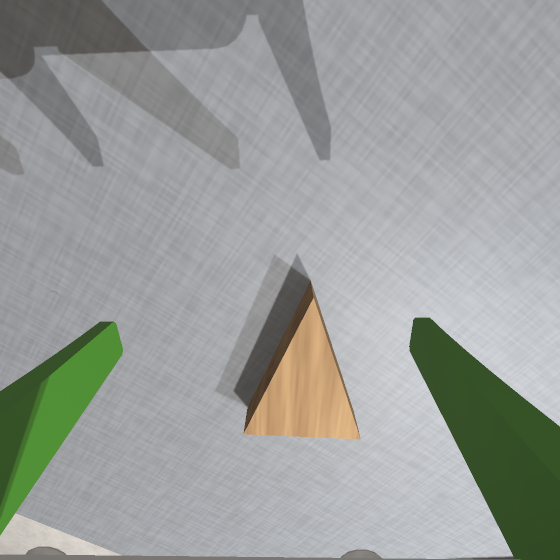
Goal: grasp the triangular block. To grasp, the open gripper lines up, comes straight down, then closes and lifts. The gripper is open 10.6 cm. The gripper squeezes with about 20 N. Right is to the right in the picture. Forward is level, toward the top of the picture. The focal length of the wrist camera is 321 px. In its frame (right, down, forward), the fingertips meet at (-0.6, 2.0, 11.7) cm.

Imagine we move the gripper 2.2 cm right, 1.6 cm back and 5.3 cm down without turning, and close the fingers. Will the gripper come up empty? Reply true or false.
true

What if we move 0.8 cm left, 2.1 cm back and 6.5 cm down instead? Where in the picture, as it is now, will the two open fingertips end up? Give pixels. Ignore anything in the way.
(166, 305) and (350, 302)

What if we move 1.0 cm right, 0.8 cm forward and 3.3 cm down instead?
(173, 282) and (410, 278)
